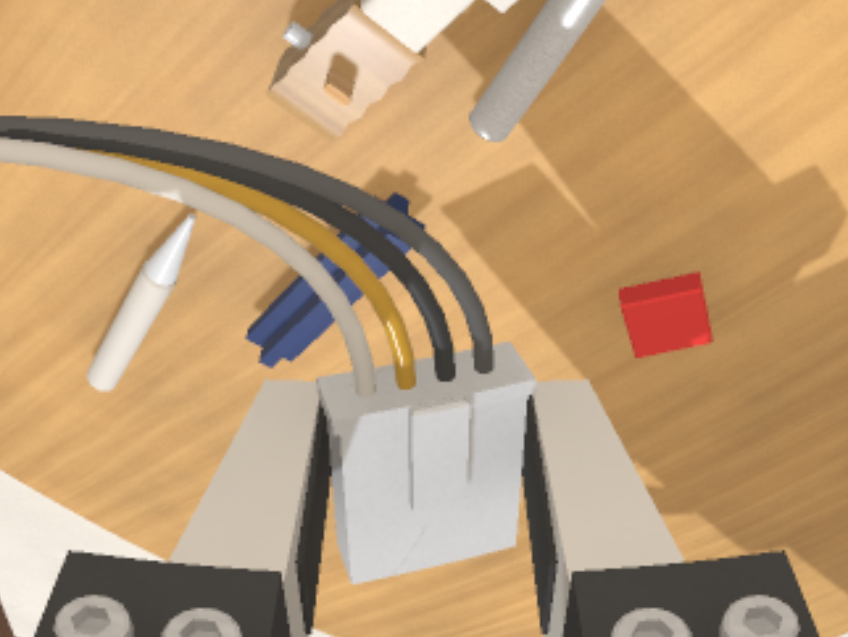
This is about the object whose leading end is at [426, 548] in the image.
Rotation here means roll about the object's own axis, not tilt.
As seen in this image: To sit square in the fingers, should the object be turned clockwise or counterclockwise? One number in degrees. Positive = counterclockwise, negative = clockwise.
-18
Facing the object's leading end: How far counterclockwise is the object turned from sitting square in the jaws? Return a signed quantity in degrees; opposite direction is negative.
-18
